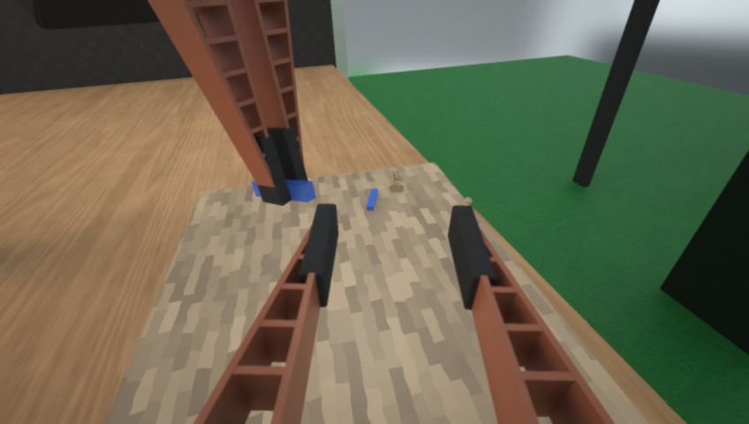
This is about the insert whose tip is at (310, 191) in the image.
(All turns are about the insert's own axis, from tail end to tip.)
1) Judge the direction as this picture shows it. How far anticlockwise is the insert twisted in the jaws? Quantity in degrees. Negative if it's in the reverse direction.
-6
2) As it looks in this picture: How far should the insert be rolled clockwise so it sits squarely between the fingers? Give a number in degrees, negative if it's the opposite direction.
-6
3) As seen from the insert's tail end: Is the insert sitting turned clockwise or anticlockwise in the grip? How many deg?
6 degrees anticlockwise
